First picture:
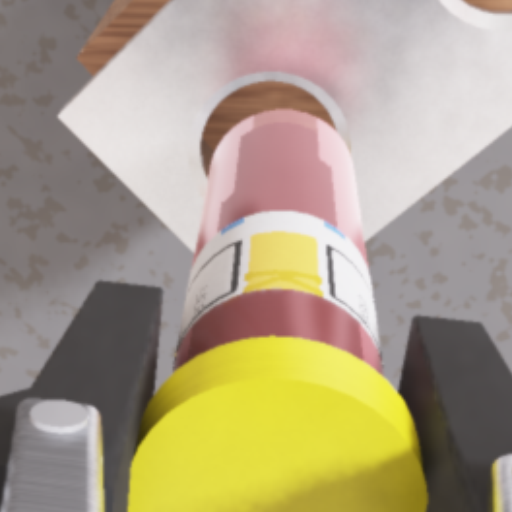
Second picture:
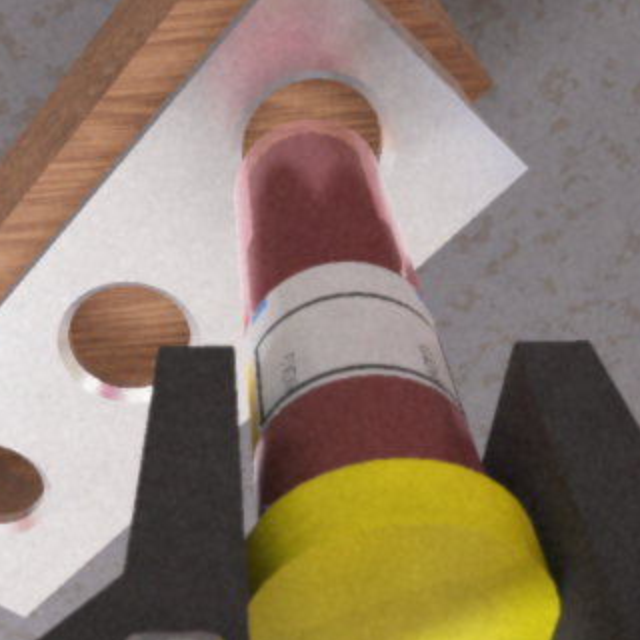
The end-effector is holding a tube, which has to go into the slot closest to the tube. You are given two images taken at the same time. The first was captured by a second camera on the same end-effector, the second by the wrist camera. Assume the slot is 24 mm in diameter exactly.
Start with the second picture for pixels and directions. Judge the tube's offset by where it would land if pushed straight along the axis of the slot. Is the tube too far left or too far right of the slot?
left
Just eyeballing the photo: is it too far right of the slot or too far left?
It's too far left.
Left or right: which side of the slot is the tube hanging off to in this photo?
left
